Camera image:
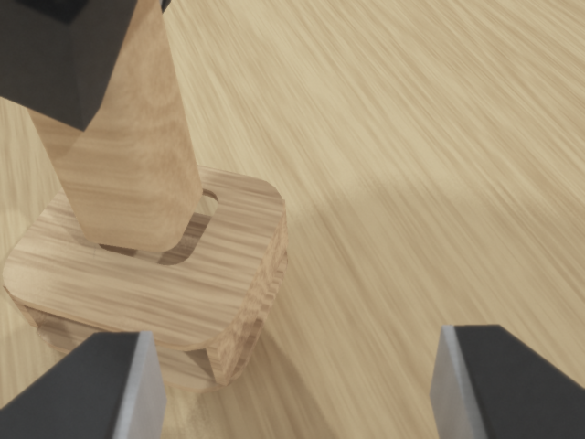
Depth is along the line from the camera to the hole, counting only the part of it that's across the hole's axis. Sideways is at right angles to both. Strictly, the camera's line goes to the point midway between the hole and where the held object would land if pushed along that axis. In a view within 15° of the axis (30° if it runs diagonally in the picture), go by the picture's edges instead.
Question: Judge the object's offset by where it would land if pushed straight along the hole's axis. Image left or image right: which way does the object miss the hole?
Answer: Image left
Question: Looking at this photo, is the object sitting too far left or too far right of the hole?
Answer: It's sitting too far left.
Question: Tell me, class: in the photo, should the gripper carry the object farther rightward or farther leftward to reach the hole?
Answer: It should carry it farther rightward.
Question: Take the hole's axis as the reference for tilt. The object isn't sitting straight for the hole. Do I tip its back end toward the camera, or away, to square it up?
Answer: Toward
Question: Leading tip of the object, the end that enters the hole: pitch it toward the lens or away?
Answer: Away
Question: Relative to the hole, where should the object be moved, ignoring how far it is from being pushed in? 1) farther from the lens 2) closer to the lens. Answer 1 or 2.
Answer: 1
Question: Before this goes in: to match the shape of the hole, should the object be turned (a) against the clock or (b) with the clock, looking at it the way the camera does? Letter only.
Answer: b
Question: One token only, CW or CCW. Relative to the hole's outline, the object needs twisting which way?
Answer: CW
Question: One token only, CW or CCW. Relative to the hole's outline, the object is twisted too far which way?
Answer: CCW
